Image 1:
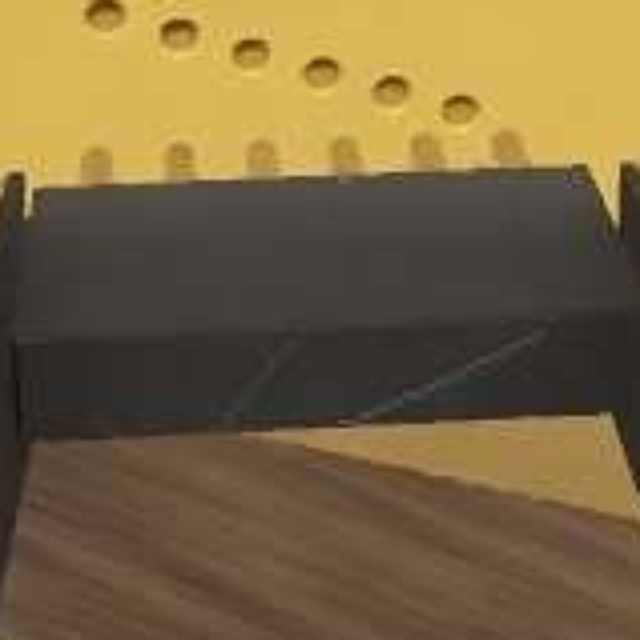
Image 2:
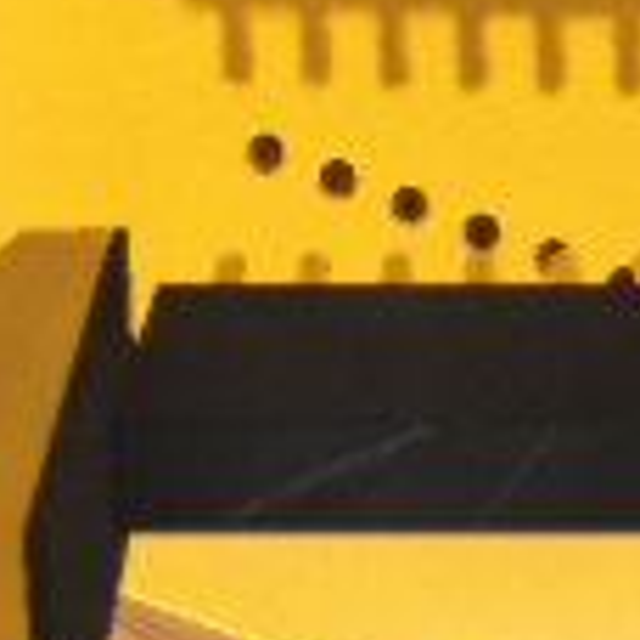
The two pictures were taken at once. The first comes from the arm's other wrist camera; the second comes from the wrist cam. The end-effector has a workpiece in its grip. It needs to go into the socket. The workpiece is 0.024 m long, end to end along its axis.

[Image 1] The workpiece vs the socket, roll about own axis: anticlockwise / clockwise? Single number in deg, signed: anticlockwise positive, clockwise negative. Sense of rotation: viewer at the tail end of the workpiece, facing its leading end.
20
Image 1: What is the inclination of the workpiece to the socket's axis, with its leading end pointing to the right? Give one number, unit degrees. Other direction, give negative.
1
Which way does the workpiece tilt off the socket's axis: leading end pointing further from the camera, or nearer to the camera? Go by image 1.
further
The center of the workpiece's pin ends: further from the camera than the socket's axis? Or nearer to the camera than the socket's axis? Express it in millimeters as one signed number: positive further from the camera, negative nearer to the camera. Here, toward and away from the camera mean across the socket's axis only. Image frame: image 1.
0.1
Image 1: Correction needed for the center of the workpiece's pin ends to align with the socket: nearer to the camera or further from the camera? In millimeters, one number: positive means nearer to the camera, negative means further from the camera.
0.1
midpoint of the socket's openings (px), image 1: [287, 66]
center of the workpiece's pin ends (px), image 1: [302, 152]
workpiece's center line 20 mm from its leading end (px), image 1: [329, 330]
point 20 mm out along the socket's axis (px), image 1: [318, 248]
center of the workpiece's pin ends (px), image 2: [439, 265]
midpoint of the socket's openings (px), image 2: [445, 218]
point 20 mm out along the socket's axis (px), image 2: [433, 322]
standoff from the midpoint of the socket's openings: 10.2 mm
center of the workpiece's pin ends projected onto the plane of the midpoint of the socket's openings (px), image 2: [444, 217]
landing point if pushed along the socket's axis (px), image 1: [287, 67]
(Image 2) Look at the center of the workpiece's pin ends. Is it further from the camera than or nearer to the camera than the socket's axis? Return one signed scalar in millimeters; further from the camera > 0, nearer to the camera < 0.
0.0
